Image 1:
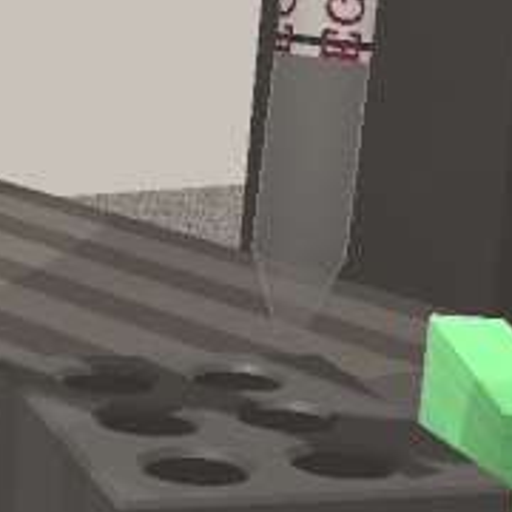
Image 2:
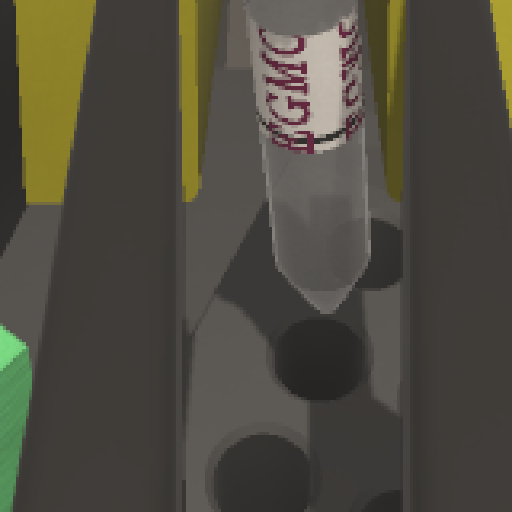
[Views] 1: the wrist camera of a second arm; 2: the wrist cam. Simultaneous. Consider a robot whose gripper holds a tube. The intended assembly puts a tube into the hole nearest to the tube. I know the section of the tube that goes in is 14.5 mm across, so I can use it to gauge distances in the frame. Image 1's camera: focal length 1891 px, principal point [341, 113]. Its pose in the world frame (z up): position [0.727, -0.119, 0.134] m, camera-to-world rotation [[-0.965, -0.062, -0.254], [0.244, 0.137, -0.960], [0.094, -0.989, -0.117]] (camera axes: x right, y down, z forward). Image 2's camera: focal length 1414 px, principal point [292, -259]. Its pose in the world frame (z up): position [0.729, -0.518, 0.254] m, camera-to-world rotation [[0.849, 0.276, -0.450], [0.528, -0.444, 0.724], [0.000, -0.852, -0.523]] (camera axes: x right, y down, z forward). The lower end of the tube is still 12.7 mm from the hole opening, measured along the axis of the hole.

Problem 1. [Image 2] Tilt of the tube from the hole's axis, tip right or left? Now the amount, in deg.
right, 4 degrees

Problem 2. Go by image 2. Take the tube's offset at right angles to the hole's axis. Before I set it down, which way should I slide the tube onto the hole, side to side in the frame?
Left

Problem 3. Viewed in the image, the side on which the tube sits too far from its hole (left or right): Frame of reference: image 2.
Right

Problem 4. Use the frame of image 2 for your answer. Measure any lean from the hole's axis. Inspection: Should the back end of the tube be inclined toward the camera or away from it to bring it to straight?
The back end should be inclined 2° away from the camera.
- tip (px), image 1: [289, 336]
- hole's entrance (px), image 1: [286, 415]
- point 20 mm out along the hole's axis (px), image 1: [298, 288]
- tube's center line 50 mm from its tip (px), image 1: [327, 11]
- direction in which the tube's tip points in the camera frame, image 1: [-0.12, 0.99, 0.05]
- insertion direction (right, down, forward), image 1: [-0.09, 0.99, 0.12]
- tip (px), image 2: [327, 303]
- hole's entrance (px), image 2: [319, 353]
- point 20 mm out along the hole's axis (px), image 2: [321, 271]
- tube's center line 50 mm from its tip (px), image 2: [307, 76]
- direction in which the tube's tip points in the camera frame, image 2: [0.07, 0.83, 0.55]
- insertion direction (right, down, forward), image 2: [0.00, 0.85, 0.52]
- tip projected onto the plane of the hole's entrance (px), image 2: [326, 354]
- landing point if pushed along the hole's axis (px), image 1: [281, 416]

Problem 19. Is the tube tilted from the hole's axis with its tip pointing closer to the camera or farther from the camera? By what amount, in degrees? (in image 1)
closer, 4 degrees

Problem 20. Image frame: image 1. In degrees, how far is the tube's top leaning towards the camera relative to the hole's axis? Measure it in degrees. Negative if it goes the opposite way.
-4
